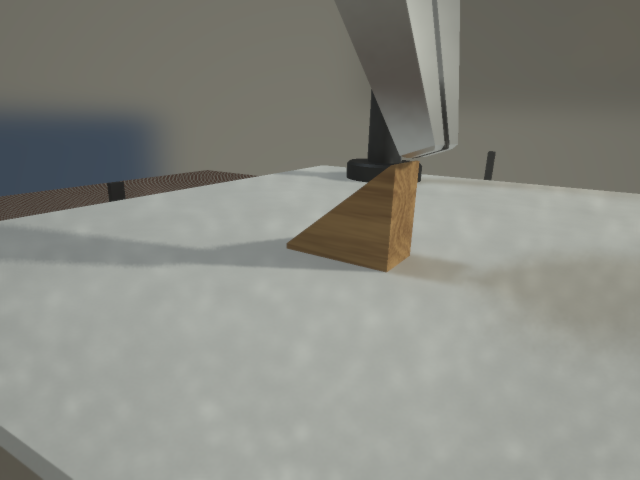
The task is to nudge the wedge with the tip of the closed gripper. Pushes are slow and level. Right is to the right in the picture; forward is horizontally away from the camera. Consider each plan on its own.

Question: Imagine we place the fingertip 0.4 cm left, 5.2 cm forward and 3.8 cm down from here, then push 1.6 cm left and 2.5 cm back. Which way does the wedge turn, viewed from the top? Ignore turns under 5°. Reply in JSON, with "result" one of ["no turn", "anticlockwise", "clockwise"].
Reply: {"result": "no turn"}

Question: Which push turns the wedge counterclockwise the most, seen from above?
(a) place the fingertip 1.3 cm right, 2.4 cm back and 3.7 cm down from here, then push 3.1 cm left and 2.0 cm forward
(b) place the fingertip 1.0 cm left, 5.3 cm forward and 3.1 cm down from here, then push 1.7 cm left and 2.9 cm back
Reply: (b)

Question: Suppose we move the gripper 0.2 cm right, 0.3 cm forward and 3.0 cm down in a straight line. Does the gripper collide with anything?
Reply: Yes.
